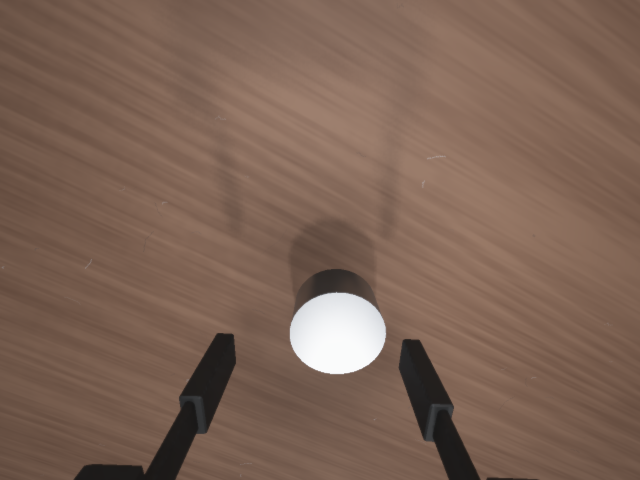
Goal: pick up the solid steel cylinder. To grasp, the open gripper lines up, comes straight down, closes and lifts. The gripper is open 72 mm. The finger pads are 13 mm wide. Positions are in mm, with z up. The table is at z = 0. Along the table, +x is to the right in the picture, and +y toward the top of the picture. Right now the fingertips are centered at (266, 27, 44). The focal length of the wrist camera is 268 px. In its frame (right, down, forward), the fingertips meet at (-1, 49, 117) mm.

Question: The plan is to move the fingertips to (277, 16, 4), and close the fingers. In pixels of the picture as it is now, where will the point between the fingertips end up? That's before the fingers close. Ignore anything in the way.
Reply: (338, 319)

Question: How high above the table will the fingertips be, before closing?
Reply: 4 mm

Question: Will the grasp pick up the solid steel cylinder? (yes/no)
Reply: yes
